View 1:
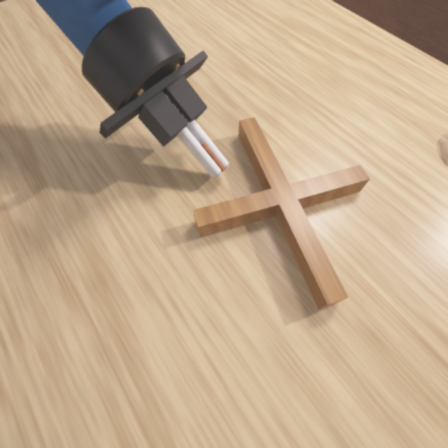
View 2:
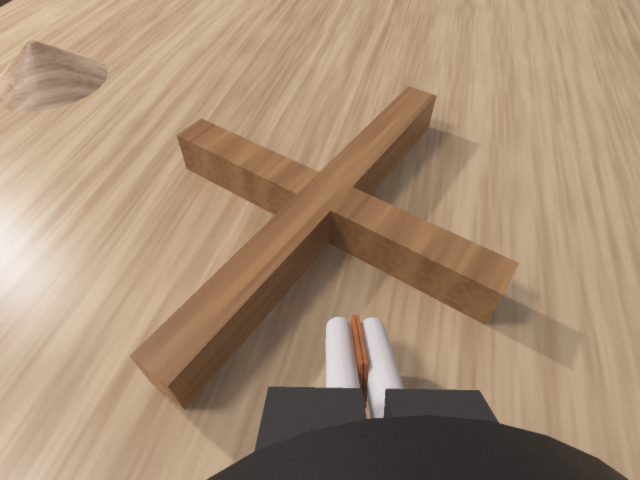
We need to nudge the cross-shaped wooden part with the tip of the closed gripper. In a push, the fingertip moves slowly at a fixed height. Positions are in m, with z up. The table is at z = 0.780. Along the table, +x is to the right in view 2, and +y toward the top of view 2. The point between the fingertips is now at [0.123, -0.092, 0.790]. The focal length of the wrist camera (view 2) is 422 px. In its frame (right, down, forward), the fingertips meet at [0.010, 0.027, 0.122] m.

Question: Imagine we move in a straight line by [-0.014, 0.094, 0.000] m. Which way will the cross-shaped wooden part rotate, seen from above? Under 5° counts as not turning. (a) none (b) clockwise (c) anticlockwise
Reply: a

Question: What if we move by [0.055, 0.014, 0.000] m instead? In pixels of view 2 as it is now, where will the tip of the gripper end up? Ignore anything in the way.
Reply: [528, 294]
